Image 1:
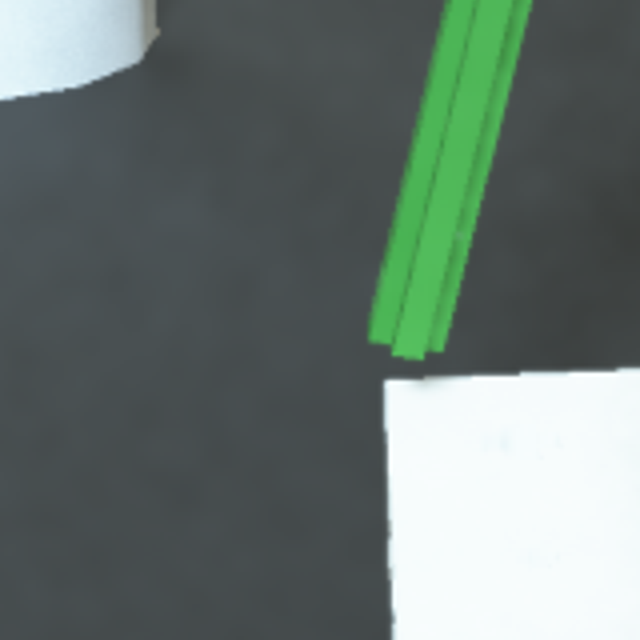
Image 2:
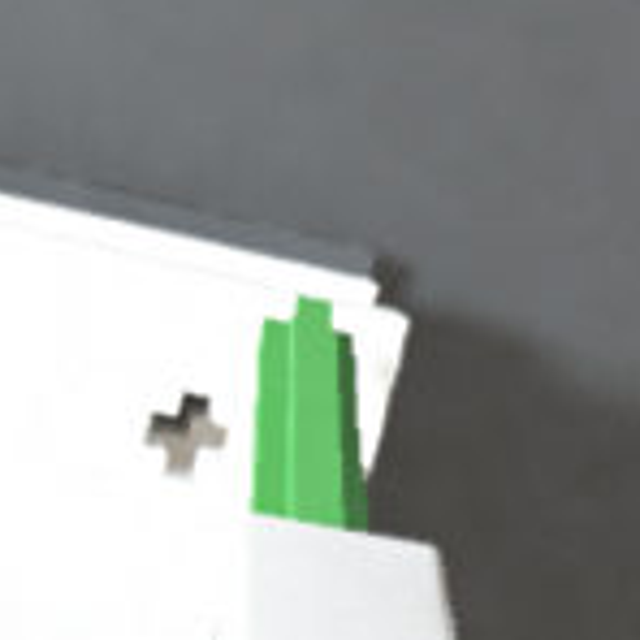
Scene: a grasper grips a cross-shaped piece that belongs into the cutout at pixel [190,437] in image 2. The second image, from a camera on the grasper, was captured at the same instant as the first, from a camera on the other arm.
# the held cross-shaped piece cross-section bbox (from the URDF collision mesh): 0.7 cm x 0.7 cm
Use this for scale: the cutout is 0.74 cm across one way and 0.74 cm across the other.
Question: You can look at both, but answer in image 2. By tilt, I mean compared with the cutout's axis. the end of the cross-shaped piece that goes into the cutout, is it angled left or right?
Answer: right
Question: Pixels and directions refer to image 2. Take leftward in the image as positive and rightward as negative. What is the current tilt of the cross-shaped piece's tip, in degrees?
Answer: -6°
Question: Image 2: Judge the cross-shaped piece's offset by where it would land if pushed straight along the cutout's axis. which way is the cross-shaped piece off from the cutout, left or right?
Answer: right
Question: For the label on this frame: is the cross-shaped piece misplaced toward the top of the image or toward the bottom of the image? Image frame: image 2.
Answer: Top
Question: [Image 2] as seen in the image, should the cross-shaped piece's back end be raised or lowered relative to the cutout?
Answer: it should be raised.
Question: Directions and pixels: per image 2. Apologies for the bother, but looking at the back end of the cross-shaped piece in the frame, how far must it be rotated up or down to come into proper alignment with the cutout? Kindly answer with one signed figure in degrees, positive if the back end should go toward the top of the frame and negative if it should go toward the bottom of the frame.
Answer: +13°
